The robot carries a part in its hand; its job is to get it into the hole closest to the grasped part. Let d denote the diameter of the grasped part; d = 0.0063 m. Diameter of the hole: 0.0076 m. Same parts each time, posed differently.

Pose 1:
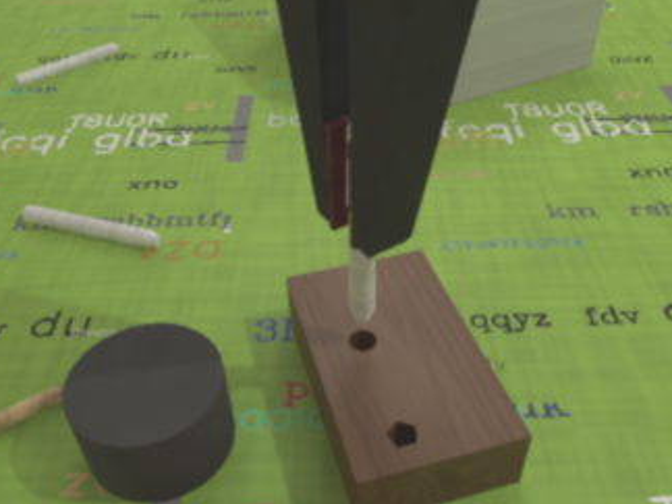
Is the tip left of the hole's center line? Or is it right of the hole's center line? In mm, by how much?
0 mm
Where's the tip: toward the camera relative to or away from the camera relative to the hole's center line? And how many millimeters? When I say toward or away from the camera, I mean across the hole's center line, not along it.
0 mm
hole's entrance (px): (362, 340)
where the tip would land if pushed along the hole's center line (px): (362, 340)

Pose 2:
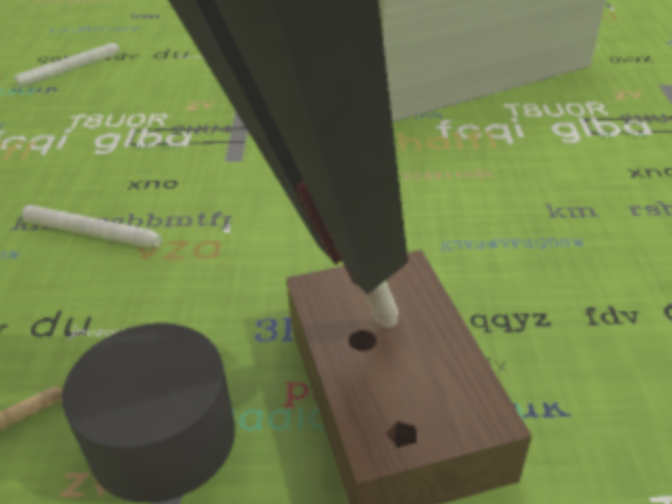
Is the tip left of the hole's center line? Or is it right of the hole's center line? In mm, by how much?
right, 7 mm
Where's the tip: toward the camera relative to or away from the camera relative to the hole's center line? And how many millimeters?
away, 5 mm
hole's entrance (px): (362, 340)
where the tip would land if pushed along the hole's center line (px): (389, 327)

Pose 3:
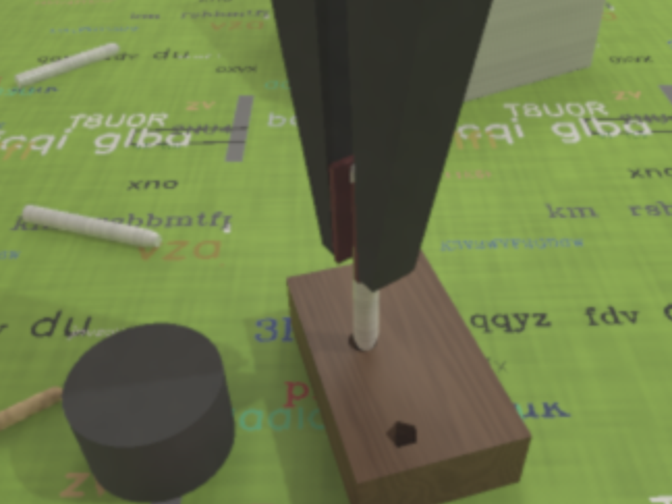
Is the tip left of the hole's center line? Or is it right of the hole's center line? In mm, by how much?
right, 1 mm
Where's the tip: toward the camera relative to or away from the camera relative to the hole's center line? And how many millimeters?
toward, 2 mm
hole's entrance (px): (362, 340)
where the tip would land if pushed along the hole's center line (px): (365, 344)

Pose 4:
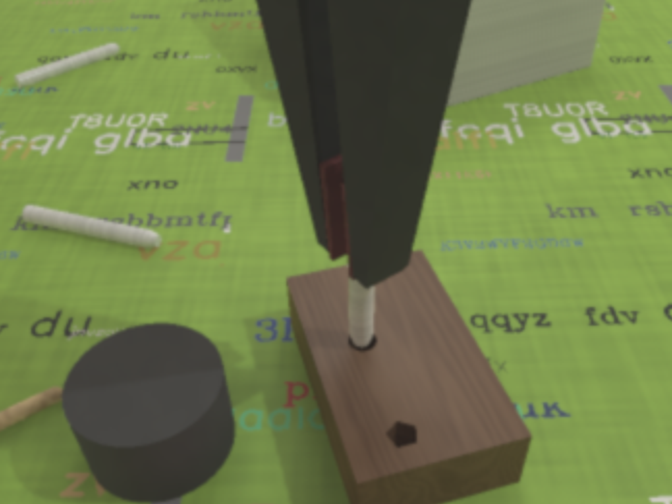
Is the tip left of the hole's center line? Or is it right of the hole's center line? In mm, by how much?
0 mm
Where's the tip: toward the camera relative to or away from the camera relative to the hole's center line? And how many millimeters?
0 mm
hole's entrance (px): (362, 340)
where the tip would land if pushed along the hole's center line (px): (361, 341)

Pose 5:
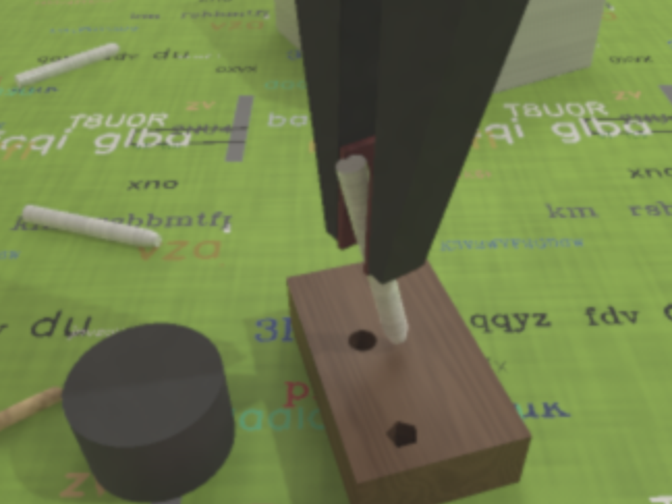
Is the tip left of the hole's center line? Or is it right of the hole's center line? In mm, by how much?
right, 9 mm
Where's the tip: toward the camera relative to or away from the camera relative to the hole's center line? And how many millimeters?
toward, 2 mm
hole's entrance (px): (362, 340)
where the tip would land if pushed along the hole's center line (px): (397, 346)

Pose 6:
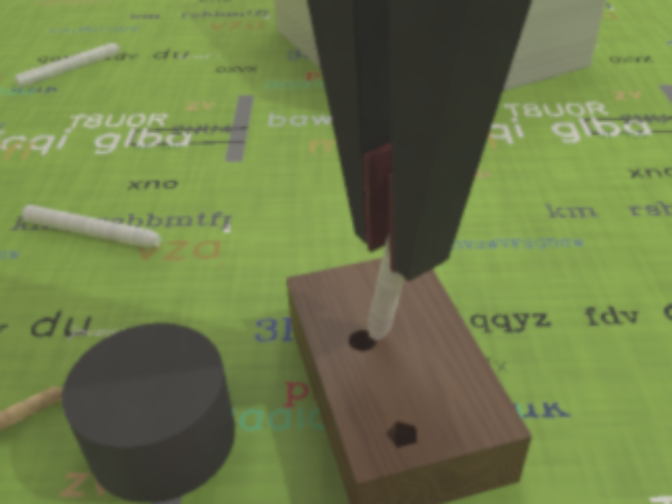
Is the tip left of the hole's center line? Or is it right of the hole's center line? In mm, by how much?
right, 4 mm
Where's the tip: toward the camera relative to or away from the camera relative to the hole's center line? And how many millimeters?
away, 2 mm
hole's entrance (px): (362, 340)
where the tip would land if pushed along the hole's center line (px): (376, 335)
